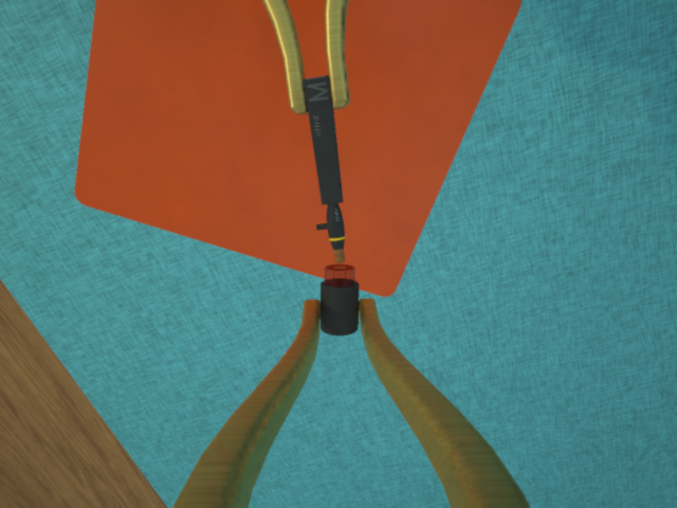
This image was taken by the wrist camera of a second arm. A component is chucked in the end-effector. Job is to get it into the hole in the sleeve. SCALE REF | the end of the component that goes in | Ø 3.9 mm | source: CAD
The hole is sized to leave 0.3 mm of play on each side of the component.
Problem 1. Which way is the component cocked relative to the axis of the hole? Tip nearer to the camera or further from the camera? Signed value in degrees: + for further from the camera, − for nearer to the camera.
-1.7
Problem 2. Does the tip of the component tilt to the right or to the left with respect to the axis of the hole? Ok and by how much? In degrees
7.6 degrees right
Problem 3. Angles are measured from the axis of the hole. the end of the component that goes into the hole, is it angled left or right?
right
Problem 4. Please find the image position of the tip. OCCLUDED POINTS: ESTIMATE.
(340, 262)
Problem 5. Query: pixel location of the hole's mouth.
(339, 267)
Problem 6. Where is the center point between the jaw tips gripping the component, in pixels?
(321, 110)
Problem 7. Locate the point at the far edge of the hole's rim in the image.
(339, 266)
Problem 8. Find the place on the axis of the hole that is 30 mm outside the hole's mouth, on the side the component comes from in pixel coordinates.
(340, 184)
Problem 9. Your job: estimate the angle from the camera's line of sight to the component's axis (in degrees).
78.8
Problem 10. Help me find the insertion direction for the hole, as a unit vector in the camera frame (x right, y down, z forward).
[-0.01, 0.98, 0.21]
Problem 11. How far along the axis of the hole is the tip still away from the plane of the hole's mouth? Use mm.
1.8 mm
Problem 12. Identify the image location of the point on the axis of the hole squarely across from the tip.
(339, 262)
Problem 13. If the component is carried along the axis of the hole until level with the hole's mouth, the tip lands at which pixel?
(340, 266)
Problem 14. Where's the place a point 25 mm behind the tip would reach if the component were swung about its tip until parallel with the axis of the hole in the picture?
(340, 193)
